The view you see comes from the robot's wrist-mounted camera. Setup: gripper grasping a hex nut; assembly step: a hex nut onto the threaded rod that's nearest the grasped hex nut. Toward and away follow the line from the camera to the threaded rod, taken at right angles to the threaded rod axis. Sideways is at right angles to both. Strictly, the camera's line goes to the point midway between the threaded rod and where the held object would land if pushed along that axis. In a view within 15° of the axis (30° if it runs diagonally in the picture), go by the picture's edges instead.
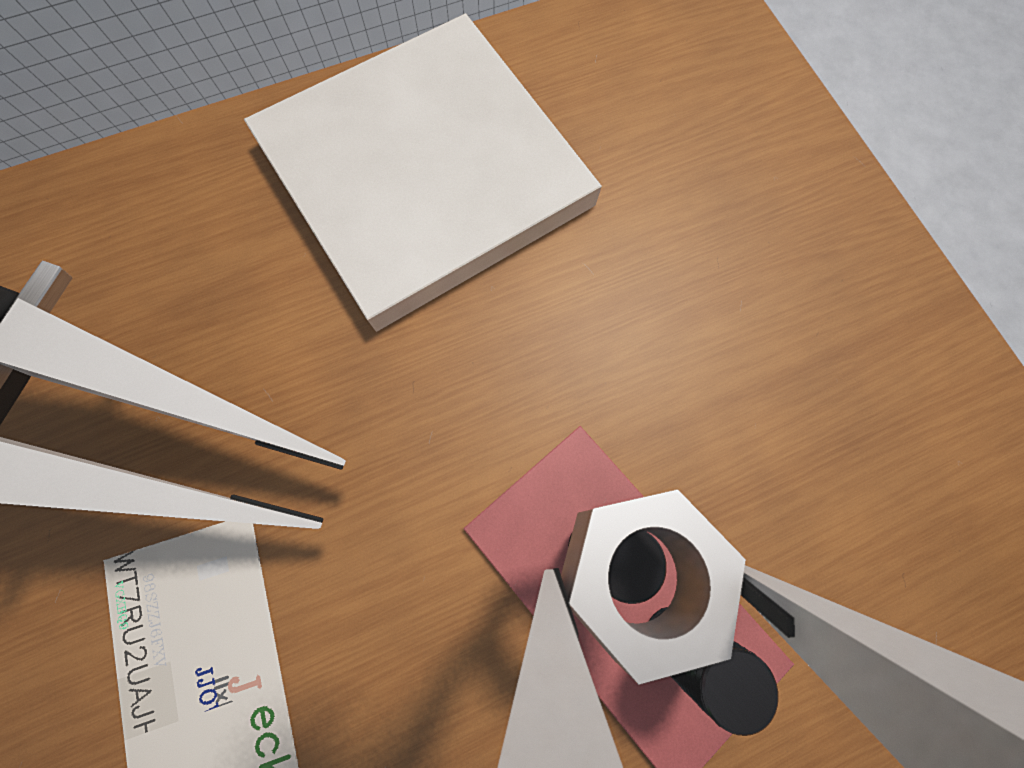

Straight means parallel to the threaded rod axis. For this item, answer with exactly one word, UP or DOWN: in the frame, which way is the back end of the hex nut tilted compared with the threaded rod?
UP
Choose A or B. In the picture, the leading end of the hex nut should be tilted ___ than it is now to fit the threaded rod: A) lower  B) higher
B
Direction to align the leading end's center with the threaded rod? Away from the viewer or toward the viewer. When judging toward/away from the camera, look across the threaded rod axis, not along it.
Away
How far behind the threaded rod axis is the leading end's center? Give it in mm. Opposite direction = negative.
-4
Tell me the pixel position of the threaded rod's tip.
[631, 564]
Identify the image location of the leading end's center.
[633, 574]
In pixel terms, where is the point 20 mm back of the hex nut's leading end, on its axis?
[658, 580]
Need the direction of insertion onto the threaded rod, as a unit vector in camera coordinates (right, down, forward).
[-0.03, 0.24, 0.97]
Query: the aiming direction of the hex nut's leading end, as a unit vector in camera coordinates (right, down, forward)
[-0.06, 0.31, 0.95]
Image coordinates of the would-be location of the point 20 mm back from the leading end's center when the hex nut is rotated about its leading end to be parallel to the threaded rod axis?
[656, 587]
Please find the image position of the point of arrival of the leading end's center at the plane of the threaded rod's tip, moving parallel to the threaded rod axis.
[617, 565]
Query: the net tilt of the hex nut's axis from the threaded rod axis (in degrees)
5°
